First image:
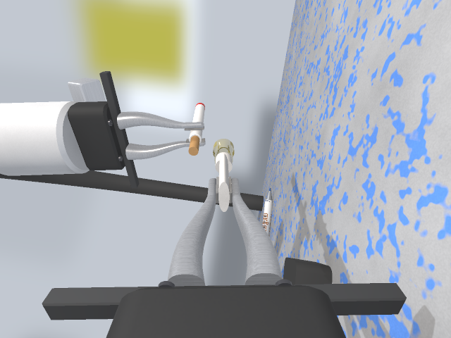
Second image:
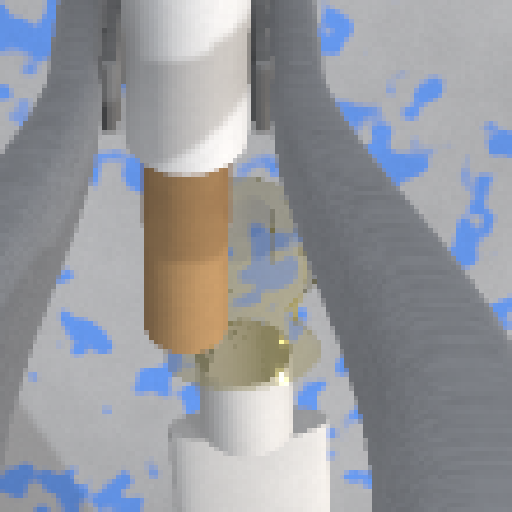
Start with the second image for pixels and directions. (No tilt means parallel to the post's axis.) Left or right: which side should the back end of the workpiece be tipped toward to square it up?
Left
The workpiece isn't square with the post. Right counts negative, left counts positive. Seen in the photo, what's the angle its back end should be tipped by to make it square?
3.8°
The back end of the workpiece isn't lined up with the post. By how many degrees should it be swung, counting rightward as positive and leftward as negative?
-3.8°
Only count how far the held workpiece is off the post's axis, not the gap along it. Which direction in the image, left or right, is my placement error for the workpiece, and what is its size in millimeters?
Right, 4.8 mm
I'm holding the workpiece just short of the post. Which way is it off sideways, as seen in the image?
Right.
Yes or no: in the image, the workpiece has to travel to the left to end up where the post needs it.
Yes
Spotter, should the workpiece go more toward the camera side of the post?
Yes
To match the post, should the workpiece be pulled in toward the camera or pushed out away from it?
Pulled in
